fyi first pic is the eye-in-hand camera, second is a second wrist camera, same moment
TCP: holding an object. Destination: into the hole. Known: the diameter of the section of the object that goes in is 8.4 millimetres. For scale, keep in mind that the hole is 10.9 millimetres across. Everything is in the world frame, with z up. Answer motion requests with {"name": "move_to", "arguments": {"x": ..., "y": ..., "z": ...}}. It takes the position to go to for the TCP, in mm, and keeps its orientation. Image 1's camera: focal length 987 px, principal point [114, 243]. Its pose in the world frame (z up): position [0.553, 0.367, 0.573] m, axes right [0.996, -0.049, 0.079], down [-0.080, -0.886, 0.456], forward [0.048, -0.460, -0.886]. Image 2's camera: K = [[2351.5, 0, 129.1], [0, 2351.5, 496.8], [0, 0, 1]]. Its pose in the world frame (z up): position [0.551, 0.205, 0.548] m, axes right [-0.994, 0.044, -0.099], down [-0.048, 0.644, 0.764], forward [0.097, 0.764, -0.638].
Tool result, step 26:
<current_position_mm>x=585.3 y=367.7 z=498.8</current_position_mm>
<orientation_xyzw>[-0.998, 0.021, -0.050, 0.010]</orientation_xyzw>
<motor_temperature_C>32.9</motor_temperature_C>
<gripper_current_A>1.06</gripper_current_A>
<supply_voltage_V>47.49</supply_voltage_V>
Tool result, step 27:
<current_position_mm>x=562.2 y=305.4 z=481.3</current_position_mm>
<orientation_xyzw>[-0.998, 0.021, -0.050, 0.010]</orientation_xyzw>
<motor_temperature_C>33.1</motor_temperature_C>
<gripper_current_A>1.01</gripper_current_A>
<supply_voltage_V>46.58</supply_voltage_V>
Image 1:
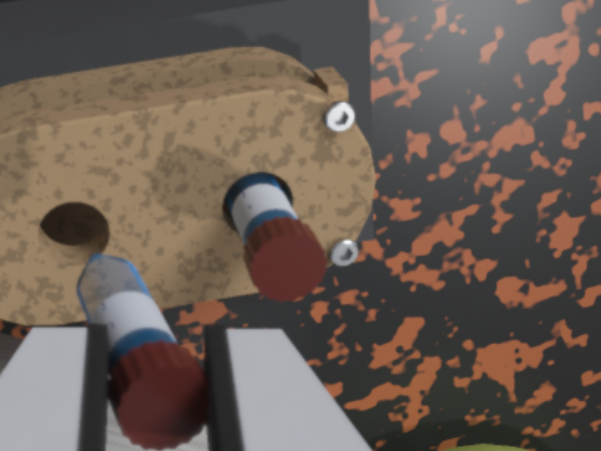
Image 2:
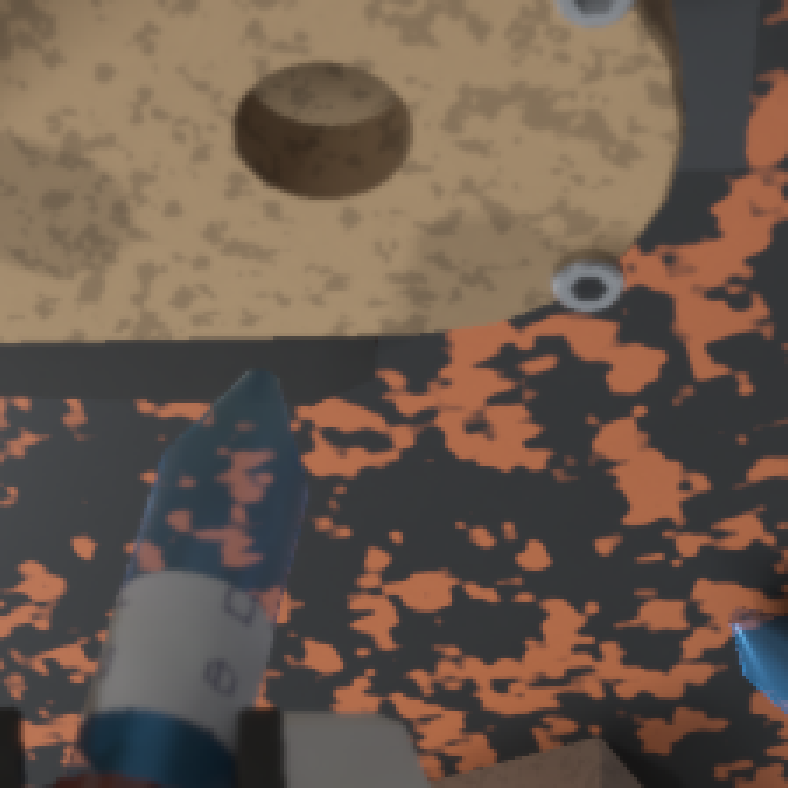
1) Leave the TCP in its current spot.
{"name": "move_to", "arguments": {"x": 562.2, "y": 305.4, "z": 481.3}}
